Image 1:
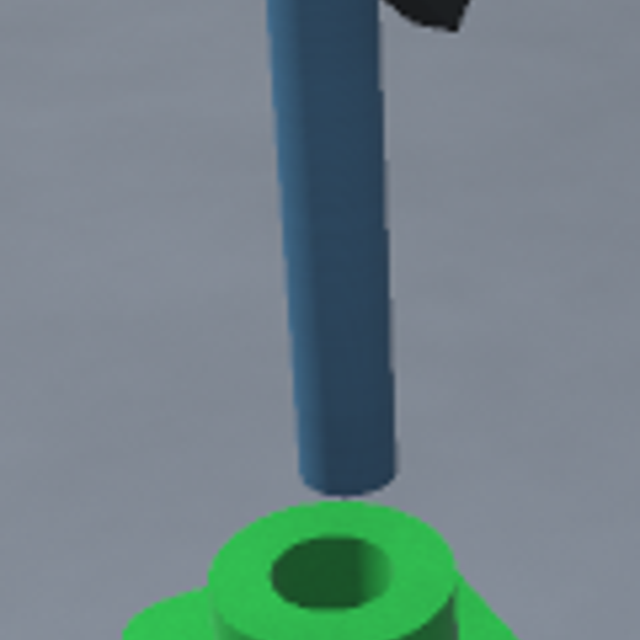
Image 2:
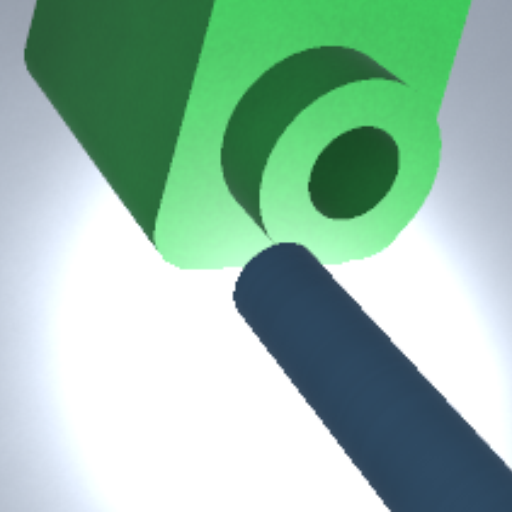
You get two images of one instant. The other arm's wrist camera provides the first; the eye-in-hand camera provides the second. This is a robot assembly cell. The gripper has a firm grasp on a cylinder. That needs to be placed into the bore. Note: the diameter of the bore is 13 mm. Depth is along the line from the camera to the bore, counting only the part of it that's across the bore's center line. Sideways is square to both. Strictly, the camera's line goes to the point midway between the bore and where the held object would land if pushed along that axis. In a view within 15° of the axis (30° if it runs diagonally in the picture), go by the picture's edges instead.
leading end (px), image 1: (348, 469)
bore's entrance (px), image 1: (332, 572)
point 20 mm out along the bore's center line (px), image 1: (322, 409)
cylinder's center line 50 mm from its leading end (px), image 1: (324, 40)
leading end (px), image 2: (275, 282)
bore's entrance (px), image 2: (355, 173)
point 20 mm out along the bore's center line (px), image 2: (437, 247)
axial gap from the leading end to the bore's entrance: 2.1 mm
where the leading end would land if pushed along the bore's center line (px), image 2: (268, 274)
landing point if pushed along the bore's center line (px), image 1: (349, 485)
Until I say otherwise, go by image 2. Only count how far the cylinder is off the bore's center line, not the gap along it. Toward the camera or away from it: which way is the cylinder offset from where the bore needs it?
Away
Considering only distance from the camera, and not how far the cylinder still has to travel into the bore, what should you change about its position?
Move it closer to the camera
